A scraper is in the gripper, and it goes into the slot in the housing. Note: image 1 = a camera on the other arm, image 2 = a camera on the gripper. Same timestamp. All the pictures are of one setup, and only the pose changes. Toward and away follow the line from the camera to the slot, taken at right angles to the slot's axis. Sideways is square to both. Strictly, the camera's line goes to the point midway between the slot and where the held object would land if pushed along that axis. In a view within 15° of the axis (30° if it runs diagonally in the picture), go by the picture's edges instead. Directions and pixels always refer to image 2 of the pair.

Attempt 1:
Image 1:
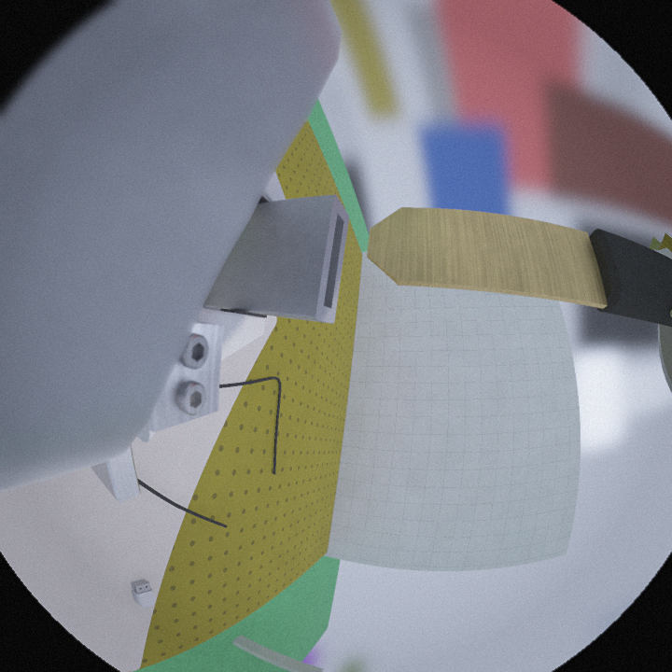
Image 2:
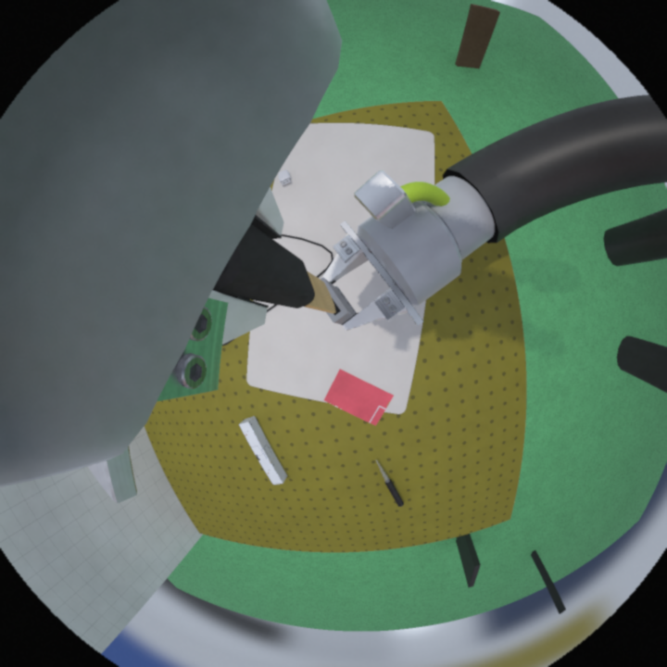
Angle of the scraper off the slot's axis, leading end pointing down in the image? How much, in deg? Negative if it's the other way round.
-1
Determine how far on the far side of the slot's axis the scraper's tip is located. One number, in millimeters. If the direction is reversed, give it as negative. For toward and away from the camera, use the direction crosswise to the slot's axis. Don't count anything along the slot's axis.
-5
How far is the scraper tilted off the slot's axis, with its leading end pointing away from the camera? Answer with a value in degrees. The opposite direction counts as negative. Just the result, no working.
3
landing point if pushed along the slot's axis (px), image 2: (334, 301)
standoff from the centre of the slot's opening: 10 mm

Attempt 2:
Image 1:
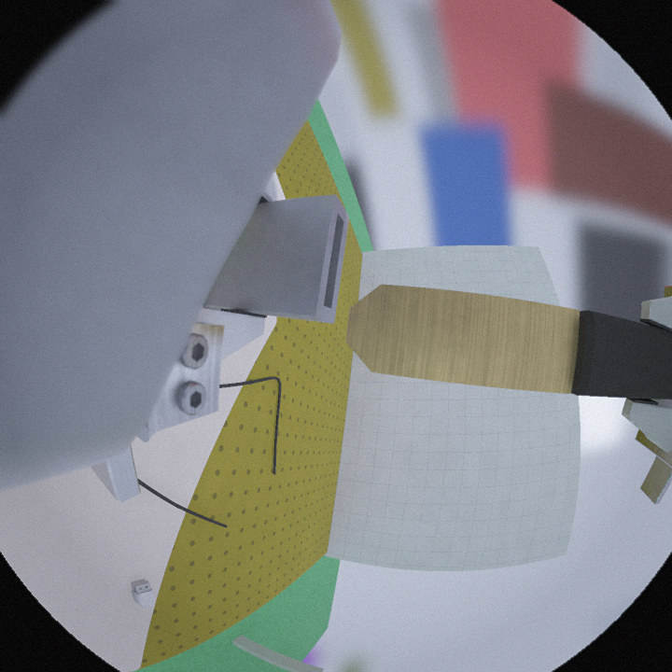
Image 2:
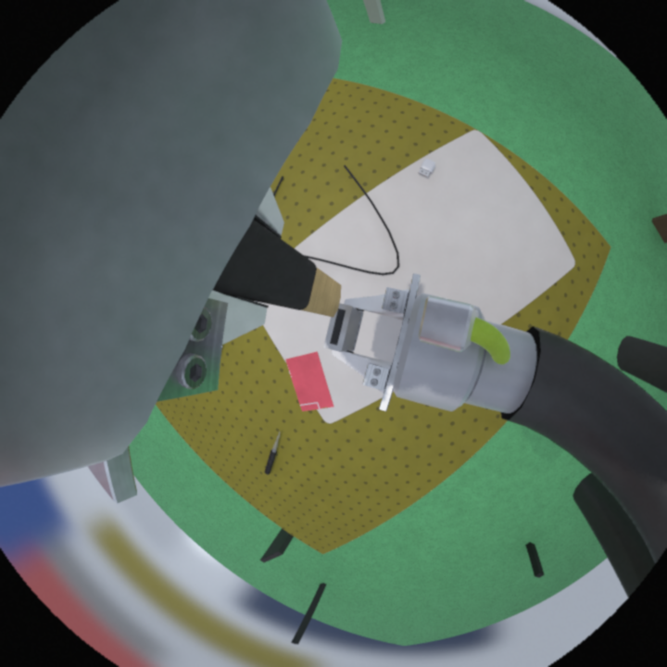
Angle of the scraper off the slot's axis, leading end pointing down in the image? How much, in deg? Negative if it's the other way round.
-2
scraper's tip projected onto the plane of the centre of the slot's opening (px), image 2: (341, 303)
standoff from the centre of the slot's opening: 6 mm

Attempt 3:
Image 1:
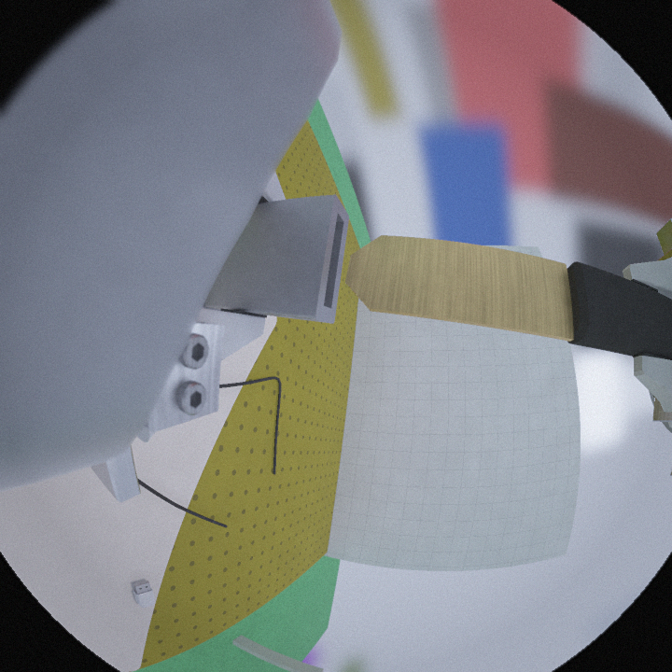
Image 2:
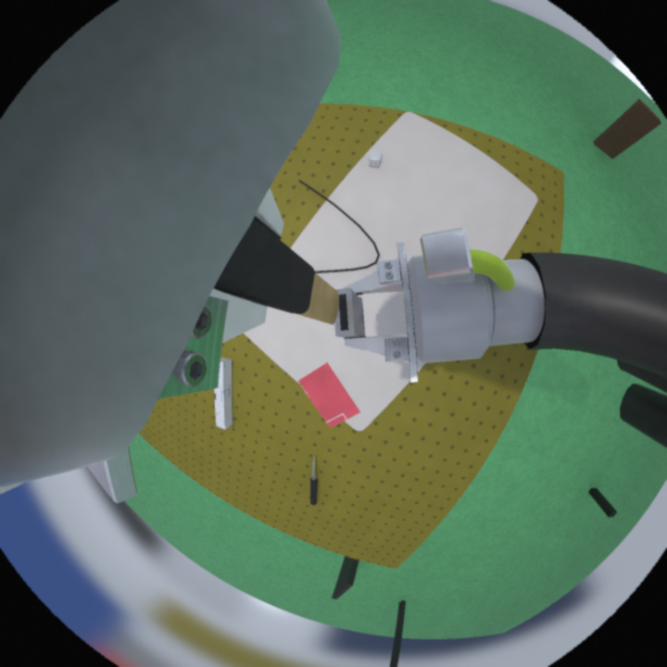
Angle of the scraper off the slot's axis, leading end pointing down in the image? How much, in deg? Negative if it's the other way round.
0
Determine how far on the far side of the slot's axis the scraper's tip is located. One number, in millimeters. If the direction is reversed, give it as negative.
4
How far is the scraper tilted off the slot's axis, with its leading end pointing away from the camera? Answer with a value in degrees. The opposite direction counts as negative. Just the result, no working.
0
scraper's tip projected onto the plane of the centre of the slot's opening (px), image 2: (338, 310)
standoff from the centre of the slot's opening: 3 mm
